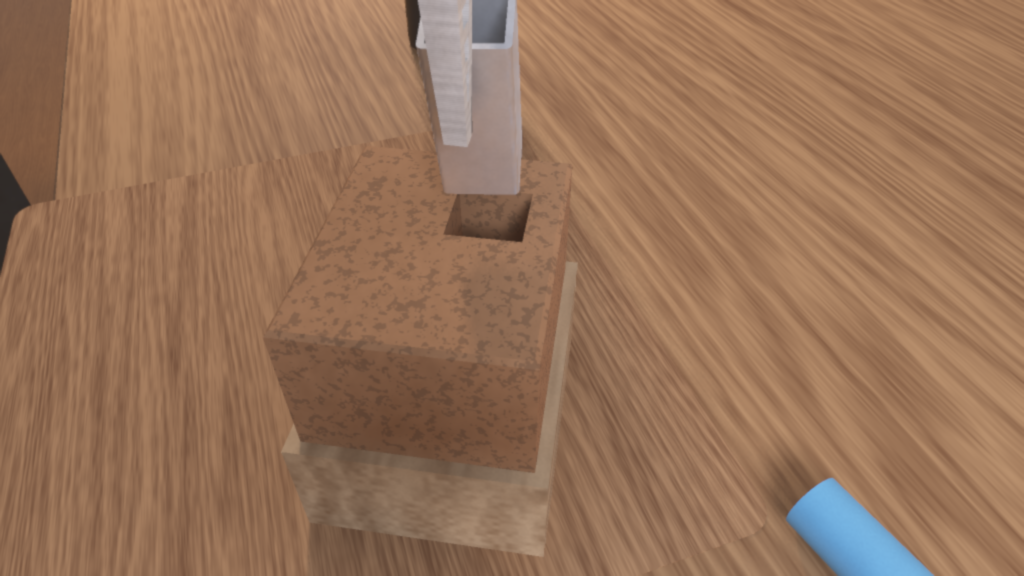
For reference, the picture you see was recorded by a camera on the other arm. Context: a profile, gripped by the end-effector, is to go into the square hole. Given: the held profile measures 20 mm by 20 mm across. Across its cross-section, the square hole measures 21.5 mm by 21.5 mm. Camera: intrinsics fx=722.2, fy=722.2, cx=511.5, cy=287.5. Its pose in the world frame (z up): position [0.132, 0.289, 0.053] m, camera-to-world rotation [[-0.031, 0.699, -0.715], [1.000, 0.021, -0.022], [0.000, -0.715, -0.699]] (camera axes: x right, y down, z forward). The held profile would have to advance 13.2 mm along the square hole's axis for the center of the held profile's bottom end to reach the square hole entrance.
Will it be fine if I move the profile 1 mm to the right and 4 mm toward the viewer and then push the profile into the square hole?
No. Tilt the profile's top 3° to the right and 14° away from the viewer, pivoting on its bottom. Roll it 5° clockwise, as seen from its top. Then make that move, and slide it straight in.

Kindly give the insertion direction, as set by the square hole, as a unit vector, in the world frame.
[0.00, 0.00, -1.00]

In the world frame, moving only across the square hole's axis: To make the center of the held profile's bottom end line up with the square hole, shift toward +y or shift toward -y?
+y

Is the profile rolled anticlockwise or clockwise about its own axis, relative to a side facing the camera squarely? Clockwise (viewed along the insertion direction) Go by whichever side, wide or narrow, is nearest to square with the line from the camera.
clockwise

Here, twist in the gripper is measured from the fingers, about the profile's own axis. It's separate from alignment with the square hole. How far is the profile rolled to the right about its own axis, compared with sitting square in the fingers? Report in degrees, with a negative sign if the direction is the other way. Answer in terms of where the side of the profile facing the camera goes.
5

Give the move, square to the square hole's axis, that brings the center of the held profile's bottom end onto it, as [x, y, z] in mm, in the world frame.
[4.3, 1.5, 0.0]
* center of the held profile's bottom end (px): (483, 164)
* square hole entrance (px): (489, 213)
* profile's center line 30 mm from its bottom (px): (474, 79)
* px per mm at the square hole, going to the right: 3.6
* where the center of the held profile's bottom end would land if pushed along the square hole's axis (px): (484, 203)
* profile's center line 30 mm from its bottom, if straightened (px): (480, 60)
